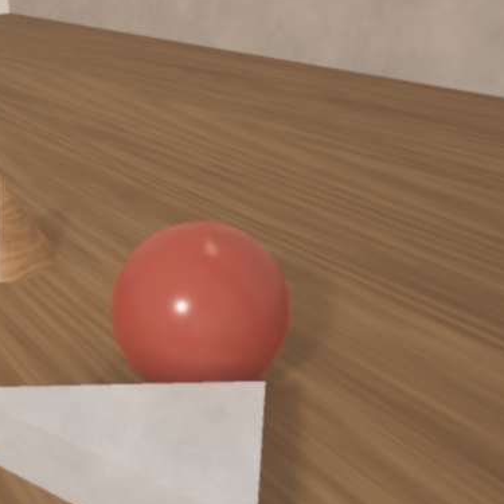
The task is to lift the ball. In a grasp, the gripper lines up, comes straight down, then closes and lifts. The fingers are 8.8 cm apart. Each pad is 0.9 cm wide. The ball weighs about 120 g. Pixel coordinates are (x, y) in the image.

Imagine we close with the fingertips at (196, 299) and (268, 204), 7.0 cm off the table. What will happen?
It slips out as the fingers close.
